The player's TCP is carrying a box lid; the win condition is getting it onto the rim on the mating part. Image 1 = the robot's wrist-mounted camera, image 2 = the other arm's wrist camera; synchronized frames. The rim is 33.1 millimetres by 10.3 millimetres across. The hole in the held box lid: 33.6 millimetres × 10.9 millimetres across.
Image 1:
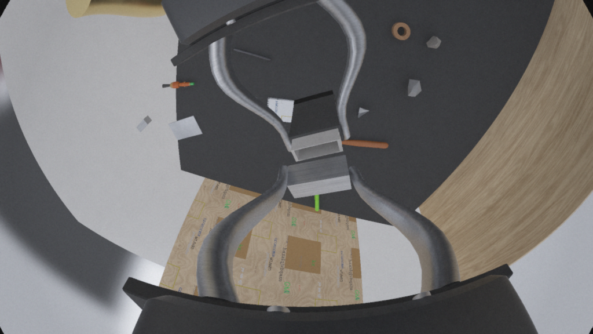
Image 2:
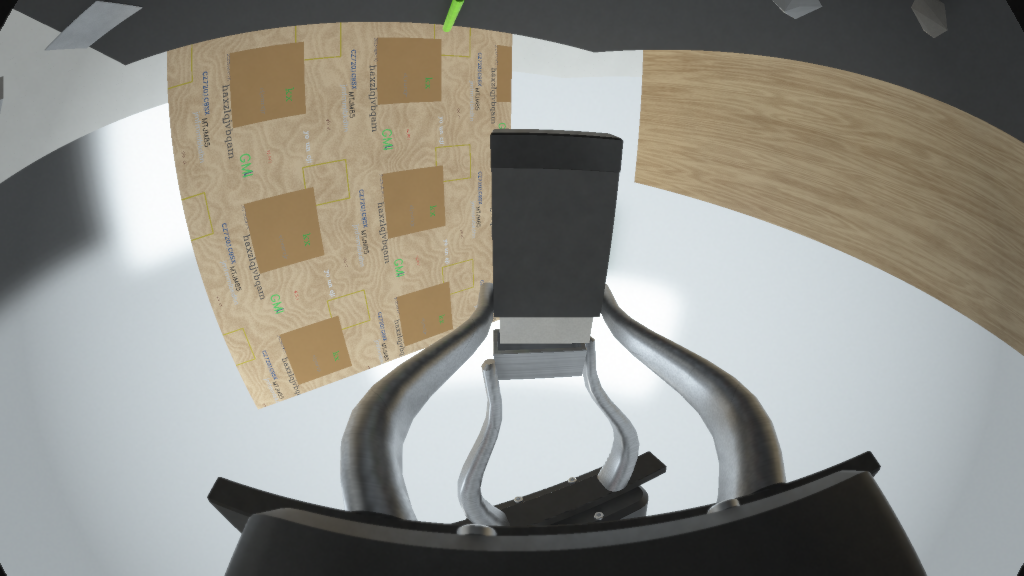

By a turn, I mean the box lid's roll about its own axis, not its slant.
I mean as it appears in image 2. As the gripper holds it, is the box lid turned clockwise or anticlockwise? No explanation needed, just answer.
clockwise
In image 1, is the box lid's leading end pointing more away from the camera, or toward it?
away
